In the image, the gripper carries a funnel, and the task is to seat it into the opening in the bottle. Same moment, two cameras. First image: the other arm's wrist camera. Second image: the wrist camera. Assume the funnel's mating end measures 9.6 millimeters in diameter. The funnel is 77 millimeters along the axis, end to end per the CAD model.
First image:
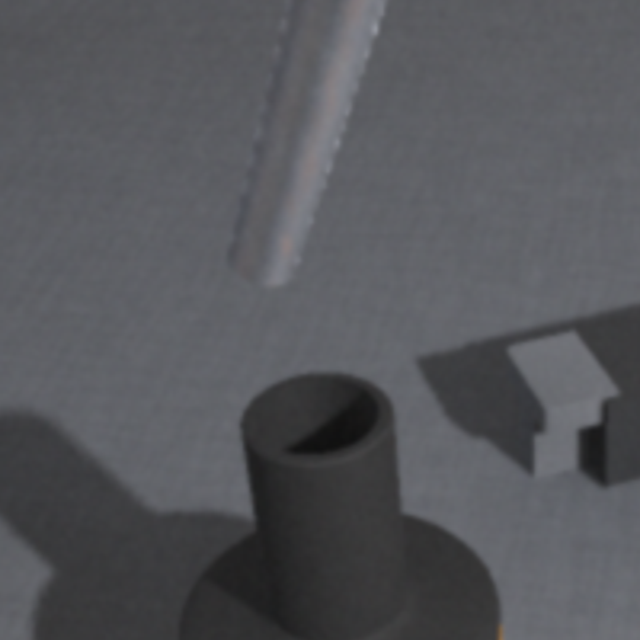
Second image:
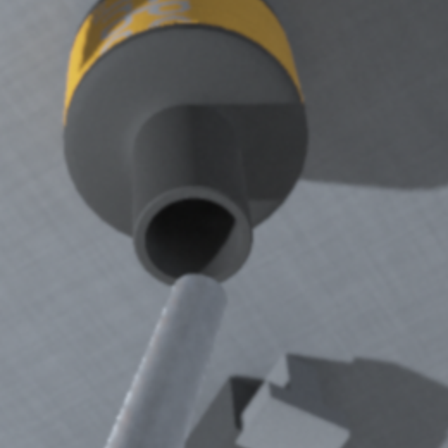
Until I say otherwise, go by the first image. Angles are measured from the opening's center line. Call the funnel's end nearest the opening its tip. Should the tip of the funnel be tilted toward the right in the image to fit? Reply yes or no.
yes
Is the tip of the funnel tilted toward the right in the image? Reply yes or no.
no
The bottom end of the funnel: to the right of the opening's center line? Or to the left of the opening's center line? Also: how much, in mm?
Left, 4.3 mm
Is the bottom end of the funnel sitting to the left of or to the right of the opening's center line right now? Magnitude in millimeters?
Left, 4.3 mm
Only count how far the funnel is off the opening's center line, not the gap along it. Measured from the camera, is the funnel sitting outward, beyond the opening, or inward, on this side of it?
Inward
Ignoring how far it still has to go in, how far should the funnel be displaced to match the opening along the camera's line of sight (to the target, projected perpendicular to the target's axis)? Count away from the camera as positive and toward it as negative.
+3.4 mm
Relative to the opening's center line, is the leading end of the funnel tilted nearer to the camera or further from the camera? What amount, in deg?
Further, 6°
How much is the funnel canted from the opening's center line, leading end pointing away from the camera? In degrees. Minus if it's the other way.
6
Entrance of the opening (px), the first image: (317, 415)
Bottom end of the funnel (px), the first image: (260, 263)
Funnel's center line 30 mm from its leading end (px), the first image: (329, 24)
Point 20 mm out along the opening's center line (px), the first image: (301, 275)
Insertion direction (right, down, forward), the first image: [0.04, 0.82, 0.58]
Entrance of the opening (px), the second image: (193, 240)
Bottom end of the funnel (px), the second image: (200, 295)
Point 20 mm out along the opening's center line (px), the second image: (198, 311)
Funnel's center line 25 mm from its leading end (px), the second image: (151, 430)
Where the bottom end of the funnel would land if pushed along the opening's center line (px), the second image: (193, 209)
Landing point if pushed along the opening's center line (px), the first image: (283, 436)
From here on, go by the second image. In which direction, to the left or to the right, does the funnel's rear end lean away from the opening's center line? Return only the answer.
Left
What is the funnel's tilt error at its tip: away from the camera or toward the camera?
The tip is off by 10° toward the camera.
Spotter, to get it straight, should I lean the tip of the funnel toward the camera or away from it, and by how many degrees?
Away from the camera, 10°
